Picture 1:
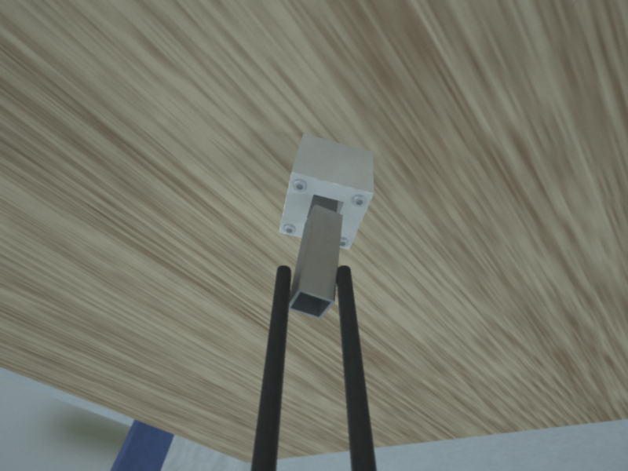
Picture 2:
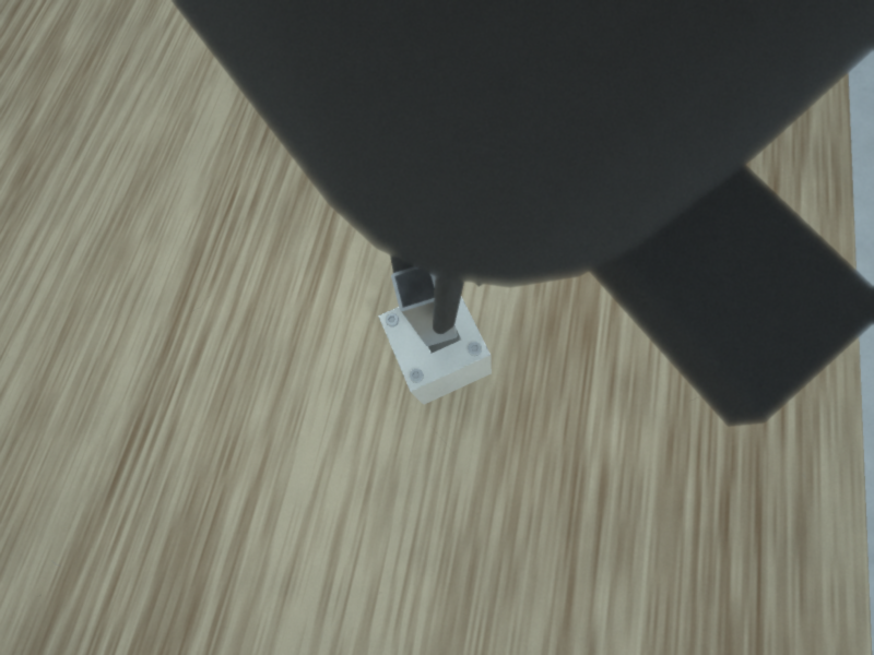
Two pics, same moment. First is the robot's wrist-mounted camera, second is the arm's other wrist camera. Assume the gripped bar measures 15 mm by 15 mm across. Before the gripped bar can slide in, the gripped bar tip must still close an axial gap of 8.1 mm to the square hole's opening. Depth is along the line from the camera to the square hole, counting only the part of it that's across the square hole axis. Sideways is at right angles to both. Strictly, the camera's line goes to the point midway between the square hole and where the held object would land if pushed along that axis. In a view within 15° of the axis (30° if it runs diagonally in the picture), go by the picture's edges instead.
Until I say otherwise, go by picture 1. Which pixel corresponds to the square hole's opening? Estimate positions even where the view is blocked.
(324, 210)
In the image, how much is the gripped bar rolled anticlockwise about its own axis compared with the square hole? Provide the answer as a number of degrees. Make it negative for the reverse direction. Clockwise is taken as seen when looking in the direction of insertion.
-9
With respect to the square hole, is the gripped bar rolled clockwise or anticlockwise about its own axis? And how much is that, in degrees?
Clockwise, 9°
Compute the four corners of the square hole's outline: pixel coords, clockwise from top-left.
(313, 194), (344, 202), (335, 224), (306, 217)
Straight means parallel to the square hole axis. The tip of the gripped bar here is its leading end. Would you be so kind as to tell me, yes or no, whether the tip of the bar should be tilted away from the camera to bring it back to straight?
Yes
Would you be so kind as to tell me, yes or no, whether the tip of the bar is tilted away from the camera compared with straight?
No
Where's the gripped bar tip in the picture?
(323, 220)
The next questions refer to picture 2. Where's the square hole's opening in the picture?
(439, 332)
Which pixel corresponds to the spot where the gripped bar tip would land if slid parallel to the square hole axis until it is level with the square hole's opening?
(439, 332)
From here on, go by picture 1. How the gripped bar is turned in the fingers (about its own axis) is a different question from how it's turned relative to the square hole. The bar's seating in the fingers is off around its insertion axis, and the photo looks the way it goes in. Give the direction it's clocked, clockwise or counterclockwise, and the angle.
clockwise, 21°
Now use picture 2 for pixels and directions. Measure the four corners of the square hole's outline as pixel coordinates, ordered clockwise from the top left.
(417, 324), (447, 311), (461, 339), (431, 353)
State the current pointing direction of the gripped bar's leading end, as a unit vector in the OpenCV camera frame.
[0.16, 0.28, 0.95]
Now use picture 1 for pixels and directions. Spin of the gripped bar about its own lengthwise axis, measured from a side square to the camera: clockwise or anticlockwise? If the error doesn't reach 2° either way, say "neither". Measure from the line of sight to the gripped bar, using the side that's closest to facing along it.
Clockwise
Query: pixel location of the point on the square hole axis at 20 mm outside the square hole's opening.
(321, 236)
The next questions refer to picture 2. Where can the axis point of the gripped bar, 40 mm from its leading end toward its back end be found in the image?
(420, 296)
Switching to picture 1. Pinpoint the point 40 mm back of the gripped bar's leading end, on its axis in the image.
(313, 285)
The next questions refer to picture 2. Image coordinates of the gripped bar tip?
(437, 326)
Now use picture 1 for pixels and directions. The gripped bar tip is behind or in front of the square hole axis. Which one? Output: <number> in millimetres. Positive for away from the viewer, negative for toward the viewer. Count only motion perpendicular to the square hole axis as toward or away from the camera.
0.0
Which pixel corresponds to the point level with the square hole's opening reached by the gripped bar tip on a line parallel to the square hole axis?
(324, 210)
